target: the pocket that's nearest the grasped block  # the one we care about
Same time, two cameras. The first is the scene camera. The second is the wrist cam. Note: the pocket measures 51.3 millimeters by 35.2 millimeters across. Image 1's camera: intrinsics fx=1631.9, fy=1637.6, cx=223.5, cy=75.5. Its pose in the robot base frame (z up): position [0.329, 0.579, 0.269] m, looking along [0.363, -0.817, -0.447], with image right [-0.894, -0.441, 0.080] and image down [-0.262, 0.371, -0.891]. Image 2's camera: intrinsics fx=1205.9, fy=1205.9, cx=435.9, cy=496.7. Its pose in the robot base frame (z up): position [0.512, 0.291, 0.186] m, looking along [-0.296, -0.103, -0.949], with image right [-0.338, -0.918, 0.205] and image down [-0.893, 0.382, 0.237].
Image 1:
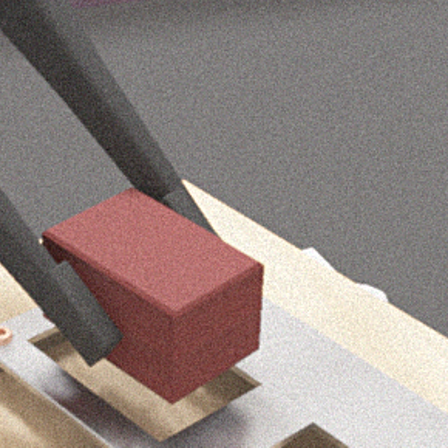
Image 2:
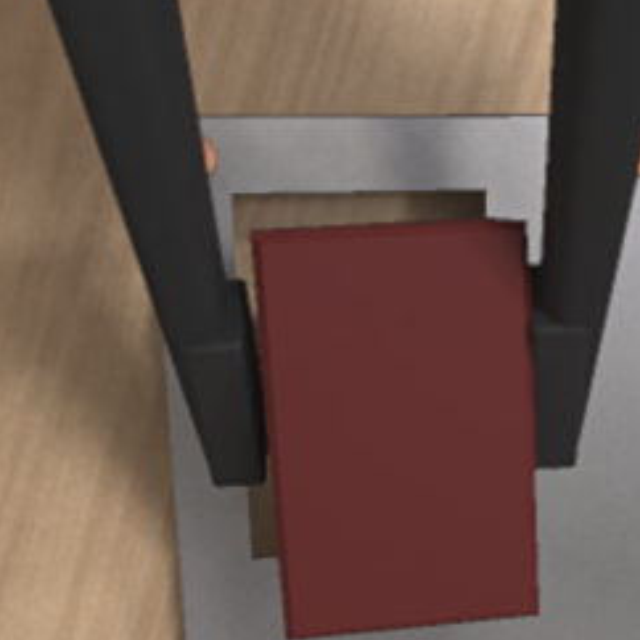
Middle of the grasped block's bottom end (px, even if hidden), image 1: x=150, y=336
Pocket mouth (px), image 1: x=142, y=361
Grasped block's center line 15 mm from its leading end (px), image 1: x=151, y=287
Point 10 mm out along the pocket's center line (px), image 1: x=145, y=329
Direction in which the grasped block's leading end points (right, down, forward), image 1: [-0.04, 0.88, 0.48]
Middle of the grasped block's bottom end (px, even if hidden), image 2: x=378, y=399
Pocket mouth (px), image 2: x=367, y=377
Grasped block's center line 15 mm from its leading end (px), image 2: x=391, y=418
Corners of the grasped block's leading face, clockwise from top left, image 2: x=257, y=236, x=475, y=224, x=488, y=547, x=285, y=566
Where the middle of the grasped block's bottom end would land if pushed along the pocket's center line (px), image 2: x=368, y=389
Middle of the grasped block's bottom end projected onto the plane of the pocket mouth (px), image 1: x=148, y=364
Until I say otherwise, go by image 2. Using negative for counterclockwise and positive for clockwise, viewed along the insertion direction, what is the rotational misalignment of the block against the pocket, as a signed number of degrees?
-2.0°
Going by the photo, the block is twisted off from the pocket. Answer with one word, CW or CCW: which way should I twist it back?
CW
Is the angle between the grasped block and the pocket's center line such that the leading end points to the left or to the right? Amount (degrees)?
3.0° right
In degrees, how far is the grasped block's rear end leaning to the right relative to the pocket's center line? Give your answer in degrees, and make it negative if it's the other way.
-3.0
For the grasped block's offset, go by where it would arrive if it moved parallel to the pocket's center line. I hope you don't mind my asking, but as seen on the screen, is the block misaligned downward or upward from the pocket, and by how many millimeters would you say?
Downward, 2 mm
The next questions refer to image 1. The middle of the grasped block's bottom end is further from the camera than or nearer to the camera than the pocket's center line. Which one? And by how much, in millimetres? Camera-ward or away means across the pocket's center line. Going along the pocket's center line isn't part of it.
1 mm nearer
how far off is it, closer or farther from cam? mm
closer, 1 mm
